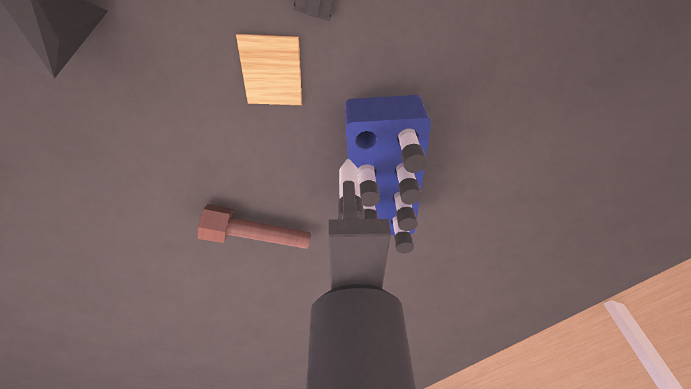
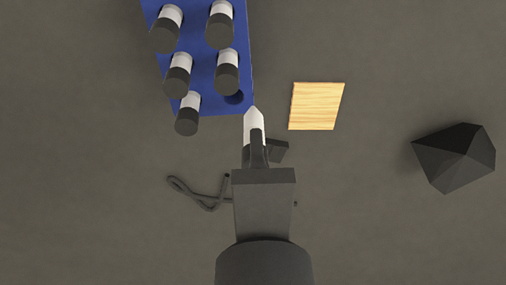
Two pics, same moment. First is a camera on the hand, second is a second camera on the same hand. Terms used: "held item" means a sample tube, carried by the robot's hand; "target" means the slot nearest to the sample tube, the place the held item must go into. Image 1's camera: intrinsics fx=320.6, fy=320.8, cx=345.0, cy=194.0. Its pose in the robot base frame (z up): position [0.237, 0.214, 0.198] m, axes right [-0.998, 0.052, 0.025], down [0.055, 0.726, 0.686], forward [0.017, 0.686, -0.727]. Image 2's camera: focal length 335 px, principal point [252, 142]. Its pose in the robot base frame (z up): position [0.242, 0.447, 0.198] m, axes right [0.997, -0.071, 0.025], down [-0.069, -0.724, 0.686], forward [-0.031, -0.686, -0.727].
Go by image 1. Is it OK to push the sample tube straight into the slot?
No. Shift the sample tube 12 mm right and 2 mm towards the camera. Then guide it straight in.
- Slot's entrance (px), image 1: [366, 140]
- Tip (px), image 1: [348, 160]
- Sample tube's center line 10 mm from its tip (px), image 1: [348, 171]
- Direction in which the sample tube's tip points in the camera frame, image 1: [-0.02, -0.69, 0.73]
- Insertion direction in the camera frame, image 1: [-0.02, -0.69, 0.73]
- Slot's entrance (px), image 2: [233, 96]
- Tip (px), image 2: [252, 107]
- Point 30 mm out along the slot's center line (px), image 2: [232, 129]
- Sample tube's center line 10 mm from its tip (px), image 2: [253, 118]
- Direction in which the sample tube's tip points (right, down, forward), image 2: [-0.02, -0.69, 0.73]
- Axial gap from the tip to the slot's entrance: 16 mm
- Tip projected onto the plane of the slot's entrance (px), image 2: [252, 91]
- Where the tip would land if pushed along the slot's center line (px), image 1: [347, 145]
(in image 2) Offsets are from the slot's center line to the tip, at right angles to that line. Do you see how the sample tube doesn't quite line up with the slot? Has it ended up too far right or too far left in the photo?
It's ended up too far right.
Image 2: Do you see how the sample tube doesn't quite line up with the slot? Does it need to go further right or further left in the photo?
It needs to go further left.
